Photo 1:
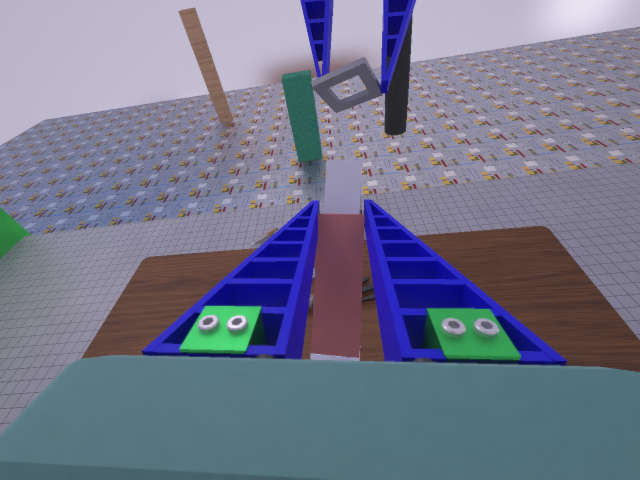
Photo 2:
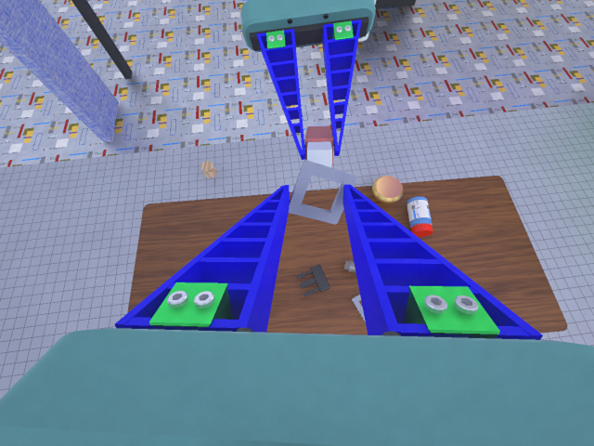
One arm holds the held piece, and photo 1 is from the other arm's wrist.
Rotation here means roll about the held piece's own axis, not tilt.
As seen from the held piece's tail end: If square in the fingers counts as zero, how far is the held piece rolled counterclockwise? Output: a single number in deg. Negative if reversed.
-20
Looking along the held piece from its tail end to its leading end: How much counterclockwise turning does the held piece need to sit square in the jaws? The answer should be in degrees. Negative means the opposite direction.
20
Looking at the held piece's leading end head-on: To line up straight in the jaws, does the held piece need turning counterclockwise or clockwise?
clockwise
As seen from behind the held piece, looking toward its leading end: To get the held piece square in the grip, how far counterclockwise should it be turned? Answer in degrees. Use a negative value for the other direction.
20
